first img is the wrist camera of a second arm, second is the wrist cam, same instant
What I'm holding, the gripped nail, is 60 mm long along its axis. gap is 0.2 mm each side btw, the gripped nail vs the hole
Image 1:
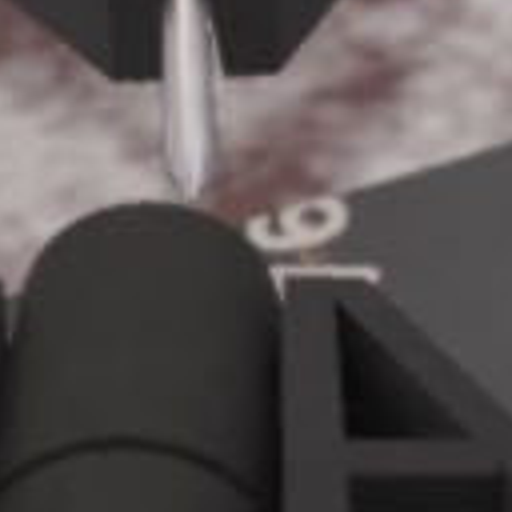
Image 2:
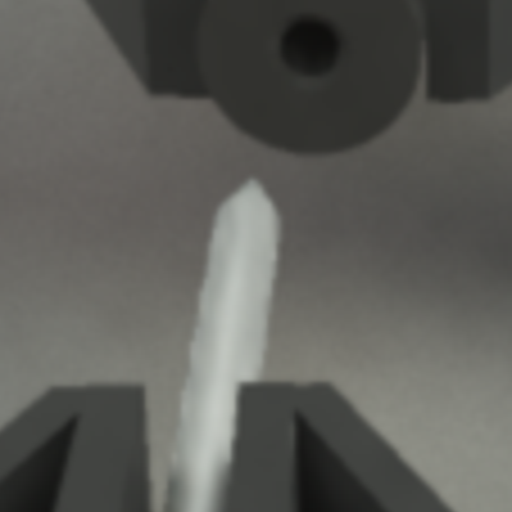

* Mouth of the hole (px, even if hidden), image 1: [151, 318]
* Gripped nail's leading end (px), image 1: [192, 202]
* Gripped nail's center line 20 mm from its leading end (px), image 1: [187, 69]
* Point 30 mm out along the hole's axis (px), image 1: [173, 88]
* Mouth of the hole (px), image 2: [309, 52]
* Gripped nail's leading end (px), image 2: [253, 183]
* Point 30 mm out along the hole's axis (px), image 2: [254, 280]
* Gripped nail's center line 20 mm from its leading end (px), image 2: [226, 359]
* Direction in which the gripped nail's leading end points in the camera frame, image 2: [0.03, -0.53, 0.85]
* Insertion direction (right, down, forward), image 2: [0.08, -0.53, 0.84]
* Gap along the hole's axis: 16 mm
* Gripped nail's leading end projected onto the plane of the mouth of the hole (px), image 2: [283, 71]
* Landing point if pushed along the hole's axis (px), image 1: [183, 338]
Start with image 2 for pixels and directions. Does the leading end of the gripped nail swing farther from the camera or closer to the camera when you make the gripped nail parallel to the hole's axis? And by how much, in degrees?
1° closer
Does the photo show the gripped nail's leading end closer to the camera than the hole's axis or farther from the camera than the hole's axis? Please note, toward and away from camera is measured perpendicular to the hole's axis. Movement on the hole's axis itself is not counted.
Farther
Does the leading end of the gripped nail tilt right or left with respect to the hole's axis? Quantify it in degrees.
3° left
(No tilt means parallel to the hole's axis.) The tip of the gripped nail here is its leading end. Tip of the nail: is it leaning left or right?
Left.
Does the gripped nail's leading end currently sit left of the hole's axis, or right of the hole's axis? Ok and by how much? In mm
1 mm left
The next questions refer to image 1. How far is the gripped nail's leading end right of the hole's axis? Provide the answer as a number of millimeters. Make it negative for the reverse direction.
2
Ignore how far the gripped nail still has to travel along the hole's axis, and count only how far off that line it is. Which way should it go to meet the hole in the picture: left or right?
Left
